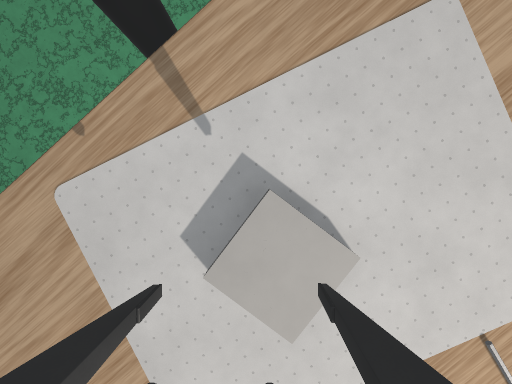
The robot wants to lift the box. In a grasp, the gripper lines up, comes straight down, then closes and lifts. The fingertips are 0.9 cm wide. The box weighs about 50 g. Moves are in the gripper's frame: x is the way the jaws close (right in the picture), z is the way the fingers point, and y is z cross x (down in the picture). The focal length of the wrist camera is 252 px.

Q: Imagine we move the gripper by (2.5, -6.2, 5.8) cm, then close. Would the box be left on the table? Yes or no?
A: Yes

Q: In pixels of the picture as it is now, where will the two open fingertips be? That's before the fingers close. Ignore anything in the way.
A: (213, 193) and (331, 192)

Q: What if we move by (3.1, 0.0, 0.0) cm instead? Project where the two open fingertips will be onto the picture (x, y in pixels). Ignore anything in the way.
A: (207, 289) and (364, 288)

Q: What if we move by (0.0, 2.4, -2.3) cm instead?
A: (148, 345) and (326, 345)

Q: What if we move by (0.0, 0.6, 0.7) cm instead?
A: (166, 293) and (315, 293)
